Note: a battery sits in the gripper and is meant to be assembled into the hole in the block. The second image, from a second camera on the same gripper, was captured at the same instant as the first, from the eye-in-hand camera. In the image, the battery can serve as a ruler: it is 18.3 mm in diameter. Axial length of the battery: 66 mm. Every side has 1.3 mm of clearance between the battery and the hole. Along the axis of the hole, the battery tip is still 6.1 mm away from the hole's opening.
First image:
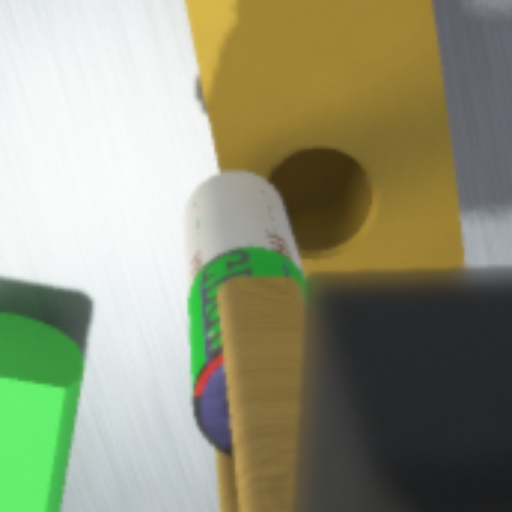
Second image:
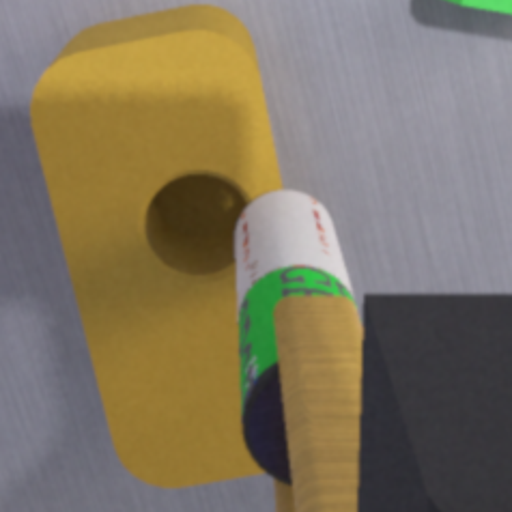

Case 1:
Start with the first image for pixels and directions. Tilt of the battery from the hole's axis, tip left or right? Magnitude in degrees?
0°
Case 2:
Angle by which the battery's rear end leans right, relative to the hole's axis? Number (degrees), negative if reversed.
0
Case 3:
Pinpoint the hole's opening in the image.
(318, 202)
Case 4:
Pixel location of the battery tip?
(234, 217)
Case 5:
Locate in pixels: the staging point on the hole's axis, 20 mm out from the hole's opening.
(334, 243)
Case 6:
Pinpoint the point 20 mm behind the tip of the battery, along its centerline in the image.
(241, 262)
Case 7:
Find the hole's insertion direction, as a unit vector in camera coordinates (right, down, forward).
[0.01, -0.24, 0.97]
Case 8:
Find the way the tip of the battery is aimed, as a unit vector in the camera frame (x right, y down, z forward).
[0.01, -0.24, 0.97]
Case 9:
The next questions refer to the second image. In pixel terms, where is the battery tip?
(284, 236)
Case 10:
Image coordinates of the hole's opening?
(198, 227)
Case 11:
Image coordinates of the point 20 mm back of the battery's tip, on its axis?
(291, 280)
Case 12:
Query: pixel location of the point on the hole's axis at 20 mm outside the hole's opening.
(195, 268)
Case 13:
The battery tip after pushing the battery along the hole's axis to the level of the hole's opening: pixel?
(282, 224)
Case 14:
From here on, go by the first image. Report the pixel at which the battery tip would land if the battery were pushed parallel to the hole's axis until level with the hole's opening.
(232, 206)
